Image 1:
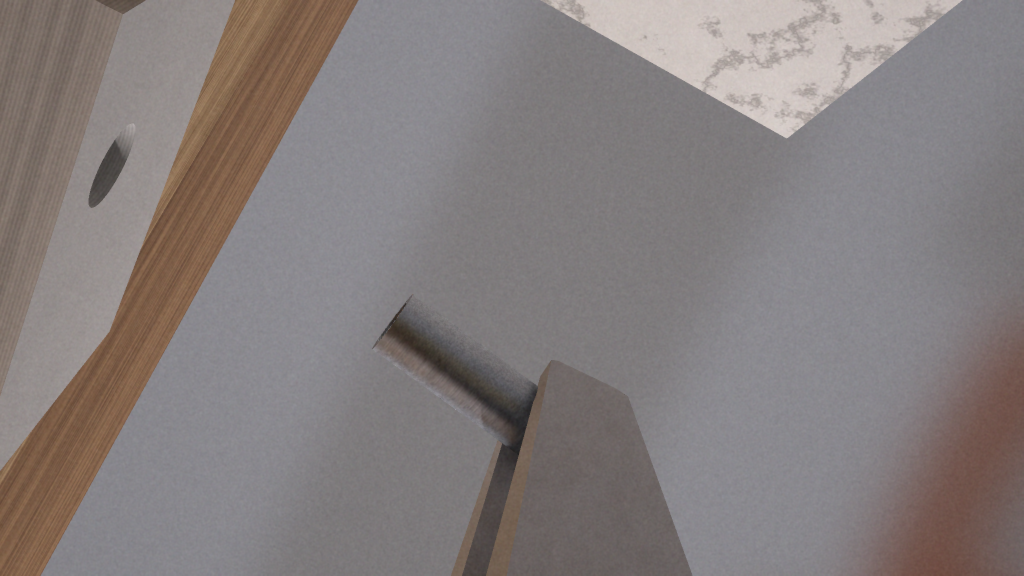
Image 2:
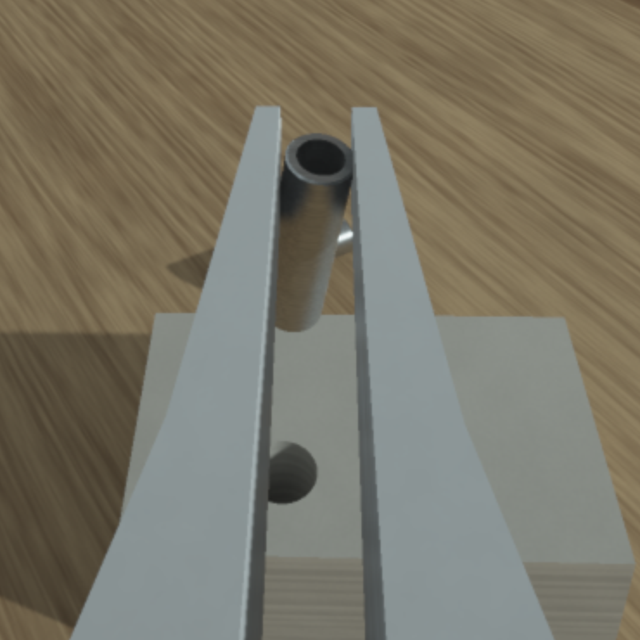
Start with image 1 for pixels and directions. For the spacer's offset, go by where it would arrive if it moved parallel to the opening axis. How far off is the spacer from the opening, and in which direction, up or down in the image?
3 mm down
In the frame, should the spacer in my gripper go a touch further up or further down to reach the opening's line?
up
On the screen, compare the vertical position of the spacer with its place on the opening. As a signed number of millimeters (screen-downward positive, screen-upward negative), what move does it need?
-3 mm
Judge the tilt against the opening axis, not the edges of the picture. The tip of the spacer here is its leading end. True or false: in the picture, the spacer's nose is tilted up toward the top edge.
True
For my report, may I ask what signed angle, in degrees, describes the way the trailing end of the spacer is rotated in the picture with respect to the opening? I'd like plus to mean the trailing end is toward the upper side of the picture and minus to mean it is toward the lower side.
-11°
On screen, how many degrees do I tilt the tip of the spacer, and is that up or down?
11°, down
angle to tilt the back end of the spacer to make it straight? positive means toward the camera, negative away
-3°
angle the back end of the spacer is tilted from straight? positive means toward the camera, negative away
+3°
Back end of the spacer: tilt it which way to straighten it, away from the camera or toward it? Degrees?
Away from the camera, 3°
